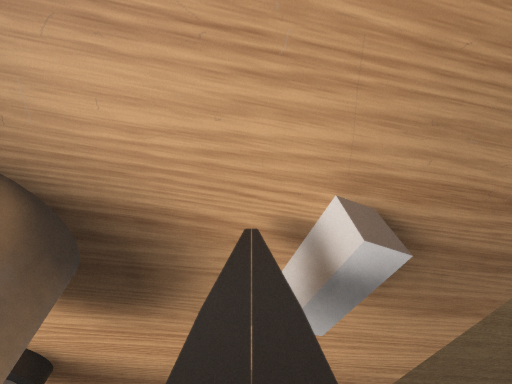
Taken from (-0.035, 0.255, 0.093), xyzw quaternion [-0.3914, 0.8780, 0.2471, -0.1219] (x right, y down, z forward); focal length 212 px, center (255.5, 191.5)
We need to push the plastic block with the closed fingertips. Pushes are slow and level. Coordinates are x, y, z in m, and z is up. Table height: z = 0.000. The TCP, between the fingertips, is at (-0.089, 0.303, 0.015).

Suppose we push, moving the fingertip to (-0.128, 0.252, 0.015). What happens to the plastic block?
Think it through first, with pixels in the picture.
The push goes from (251, 232) to (383, 224).
In the picture, it goes mostly right.
The center of mass is at (328, 269).
The push's line passes above the center of mass.
Pushing right, above the center of mass, turns it clockwise.
Answer: It slides, and turns clockwise by about 35° (seen from above).

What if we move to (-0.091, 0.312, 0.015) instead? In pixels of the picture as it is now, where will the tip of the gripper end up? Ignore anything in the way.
(242, 243)
